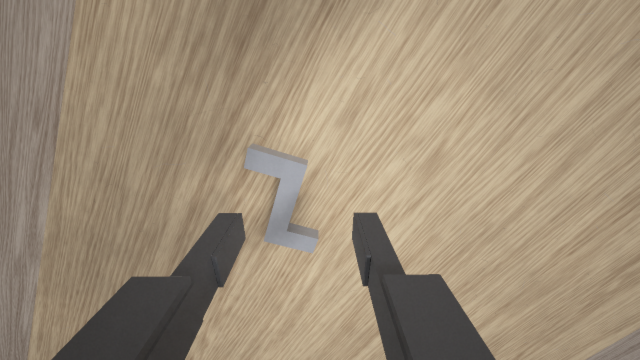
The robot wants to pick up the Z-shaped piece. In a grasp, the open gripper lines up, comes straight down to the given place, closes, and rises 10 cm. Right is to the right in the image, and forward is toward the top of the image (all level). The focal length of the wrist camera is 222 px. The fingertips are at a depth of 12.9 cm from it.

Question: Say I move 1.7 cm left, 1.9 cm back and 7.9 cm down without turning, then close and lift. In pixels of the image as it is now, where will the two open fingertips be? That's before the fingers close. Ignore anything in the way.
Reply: [254, 193] and [321, 193]

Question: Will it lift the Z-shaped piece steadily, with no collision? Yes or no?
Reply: No

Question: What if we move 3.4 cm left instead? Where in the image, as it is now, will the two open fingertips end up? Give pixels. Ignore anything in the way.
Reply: [185, 226] and [294, 225]

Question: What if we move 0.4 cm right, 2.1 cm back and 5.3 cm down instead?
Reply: [271, 210] and [346, 209]

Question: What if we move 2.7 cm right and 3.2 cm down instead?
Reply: [295, 199] and [383, 199]

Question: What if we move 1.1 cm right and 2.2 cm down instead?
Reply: [270, 206] and [363, 206]
